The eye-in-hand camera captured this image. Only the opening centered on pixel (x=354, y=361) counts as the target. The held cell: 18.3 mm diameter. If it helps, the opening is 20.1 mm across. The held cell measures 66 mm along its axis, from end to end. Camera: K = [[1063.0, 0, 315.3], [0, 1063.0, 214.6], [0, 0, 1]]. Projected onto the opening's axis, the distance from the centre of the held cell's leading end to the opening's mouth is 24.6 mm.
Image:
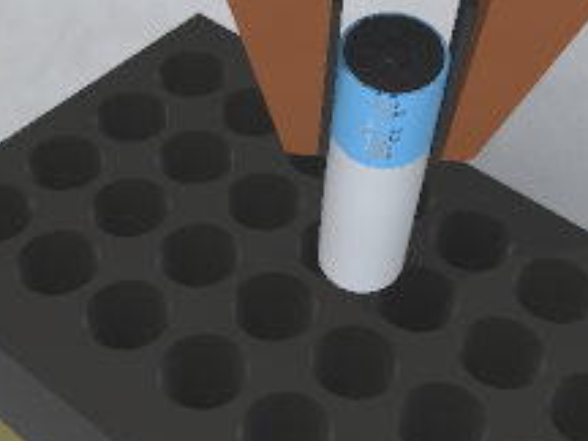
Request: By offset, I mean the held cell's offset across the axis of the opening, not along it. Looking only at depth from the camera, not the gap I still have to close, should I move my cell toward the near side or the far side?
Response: Toward the near side.
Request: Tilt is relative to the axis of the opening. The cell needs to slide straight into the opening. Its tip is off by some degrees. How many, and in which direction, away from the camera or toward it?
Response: 10 degrees, away from the camera.
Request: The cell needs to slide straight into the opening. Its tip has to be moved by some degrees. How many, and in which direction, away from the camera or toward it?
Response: 10 degrees, toward the camera.
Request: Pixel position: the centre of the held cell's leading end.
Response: (360, 255)
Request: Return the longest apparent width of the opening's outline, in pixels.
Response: 90 px
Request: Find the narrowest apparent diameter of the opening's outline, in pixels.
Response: 74 px
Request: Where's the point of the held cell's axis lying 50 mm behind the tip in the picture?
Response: (384, 110)
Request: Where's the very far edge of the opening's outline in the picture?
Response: (358, 325)
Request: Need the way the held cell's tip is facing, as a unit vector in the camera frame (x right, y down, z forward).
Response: [-0.05, 0.53, 0.84]
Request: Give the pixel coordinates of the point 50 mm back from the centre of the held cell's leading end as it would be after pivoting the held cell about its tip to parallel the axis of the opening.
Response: (381, 73)
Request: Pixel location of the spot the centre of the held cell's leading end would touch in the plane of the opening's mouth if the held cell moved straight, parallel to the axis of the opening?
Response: (353, 324)
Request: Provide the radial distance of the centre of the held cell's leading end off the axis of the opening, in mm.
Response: 10.1 mm
